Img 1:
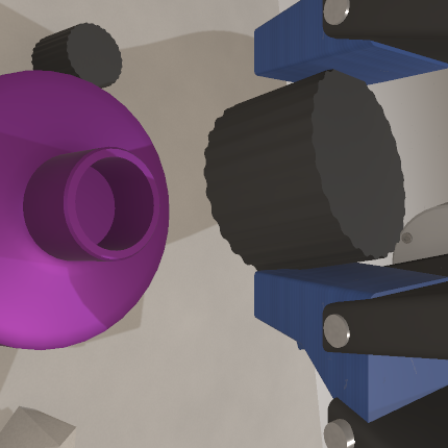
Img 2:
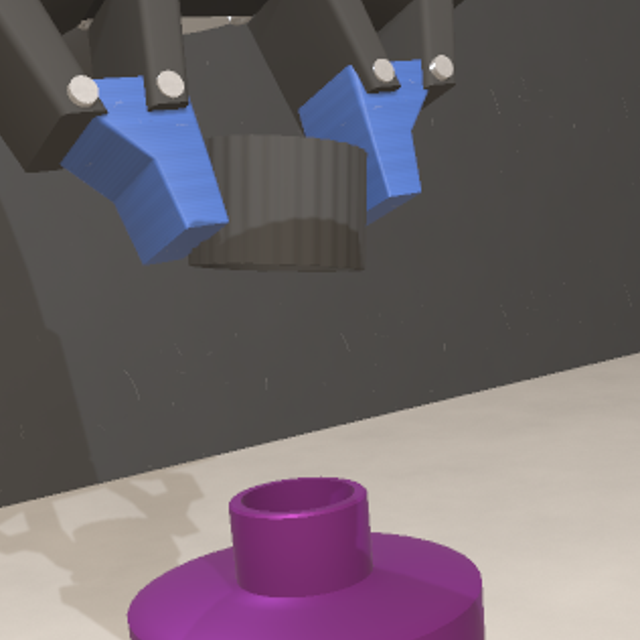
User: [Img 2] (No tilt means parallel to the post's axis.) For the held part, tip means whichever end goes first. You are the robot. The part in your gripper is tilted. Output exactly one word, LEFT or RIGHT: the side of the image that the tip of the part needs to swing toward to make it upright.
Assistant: RIGHT

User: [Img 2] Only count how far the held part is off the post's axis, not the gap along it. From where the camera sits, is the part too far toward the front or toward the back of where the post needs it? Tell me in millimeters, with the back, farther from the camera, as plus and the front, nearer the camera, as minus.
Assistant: +1.2 mm

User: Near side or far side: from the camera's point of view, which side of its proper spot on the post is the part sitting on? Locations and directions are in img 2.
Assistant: Far side

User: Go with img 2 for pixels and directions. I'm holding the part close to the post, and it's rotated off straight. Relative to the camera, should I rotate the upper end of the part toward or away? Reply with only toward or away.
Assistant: toward

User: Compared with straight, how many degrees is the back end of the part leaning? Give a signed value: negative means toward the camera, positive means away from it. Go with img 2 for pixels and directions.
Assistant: +5°
